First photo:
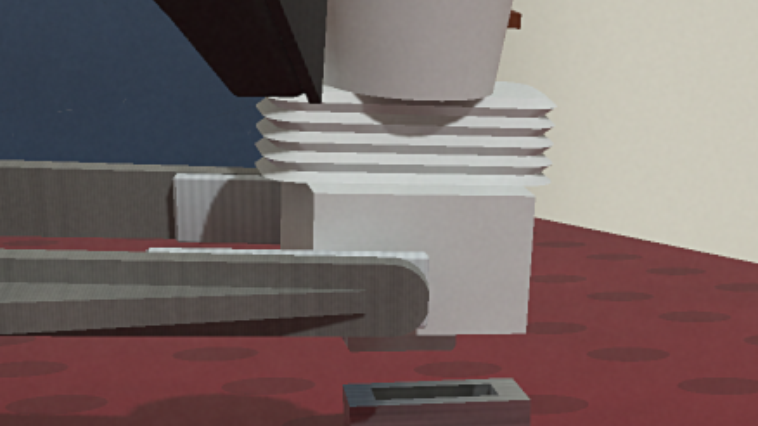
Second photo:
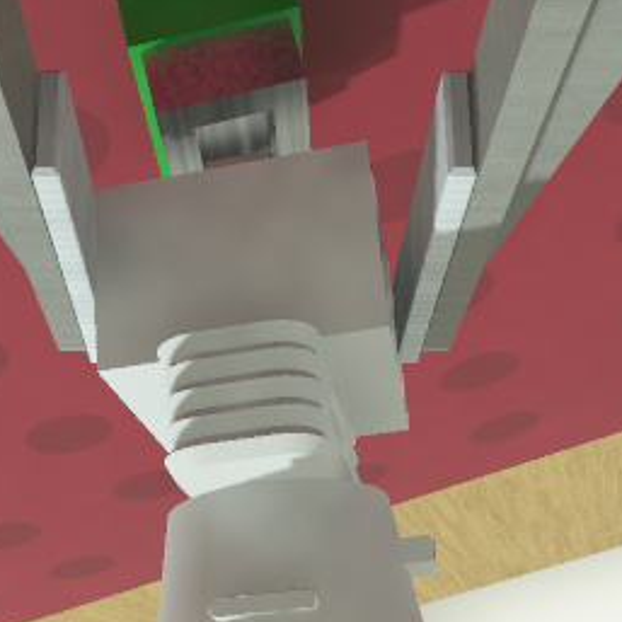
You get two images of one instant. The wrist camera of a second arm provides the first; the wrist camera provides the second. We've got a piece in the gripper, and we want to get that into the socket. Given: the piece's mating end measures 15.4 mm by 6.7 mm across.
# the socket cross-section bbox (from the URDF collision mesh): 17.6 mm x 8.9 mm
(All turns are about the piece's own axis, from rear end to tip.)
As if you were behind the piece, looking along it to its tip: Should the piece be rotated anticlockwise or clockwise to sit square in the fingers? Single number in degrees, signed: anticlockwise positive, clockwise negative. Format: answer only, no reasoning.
-11.1

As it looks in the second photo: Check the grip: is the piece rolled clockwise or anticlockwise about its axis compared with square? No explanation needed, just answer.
anticlockwise
